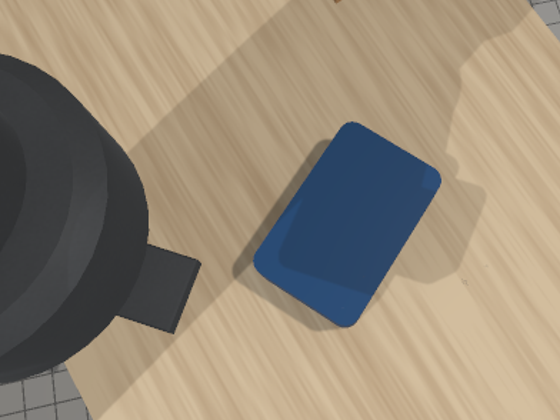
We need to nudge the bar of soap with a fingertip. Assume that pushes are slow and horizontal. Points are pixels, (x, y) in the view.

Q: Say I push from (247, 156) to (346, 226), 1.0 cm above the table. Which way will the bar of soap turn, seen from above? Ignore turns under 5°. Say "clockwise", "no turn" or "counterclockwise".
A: no turn
